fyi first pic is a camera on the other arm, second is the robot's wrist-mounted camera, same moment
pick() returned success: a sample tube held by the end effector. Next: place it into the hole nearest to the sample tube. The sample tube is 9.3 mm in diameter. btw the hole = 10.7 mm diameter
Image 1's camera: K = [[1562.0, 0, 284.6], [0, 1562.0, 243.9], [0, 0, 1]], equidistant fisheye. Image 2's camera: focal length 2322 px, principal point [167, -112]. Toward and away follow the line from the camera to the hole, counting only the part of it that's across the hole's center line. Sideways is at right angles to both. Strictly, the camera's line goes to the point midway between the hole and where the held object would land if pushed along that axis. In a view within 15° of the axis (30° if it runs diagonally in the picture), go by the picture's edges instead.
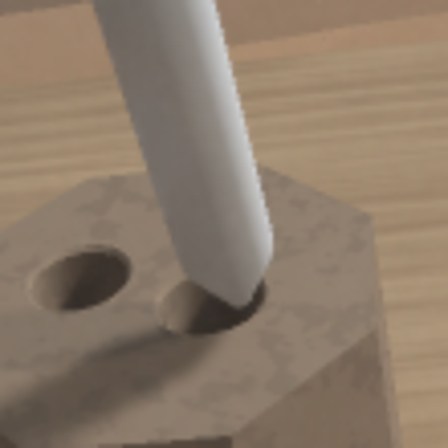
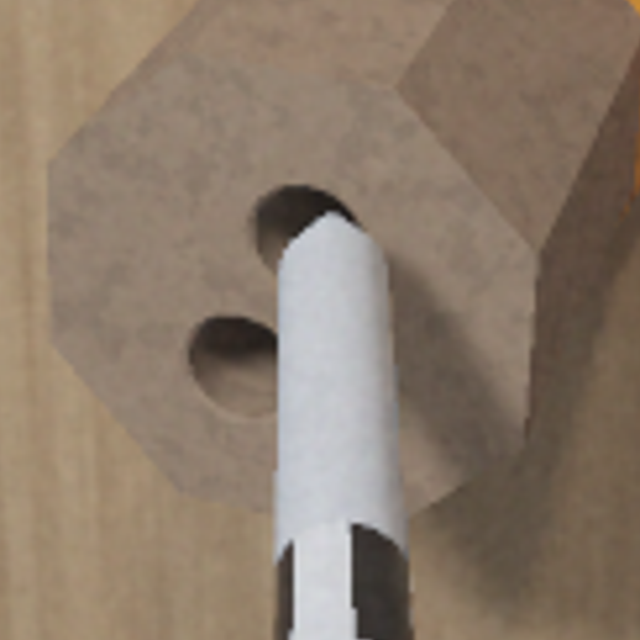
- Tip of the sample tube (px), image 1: [239, 297]
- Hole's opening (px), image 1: [210, 298]
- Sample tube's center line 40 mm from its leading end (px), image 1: [158, 17]
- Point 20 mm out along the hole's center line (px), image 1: [174, 132]
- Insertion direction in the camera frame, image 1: [0.14, 0.81, 0.57]
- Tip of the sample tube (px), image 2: [332, 225]
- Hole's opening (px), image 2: [306, 244]
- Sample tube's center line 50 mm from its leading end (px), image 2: [342, 582]
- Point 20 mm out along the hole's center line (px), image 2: [232, 356]
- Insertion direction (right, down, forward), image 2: [0.36, -0.33, 0.87]
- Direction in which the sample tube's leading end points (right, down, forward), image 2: [0.05, -0.36, 0.93]
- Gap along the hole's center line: 1.9 mm
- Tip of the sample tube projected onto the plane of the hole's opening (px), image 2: [338, 215]
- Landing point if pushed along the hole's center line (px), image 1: [243, 312]
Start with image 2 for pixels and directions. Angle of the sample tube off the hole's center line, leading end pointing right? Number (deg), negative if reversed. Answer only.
-16
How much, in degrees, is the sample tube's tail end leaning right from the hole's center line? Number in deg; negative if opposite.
16
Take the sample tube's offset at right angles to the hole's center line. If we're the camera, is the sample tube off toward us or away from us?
toward us
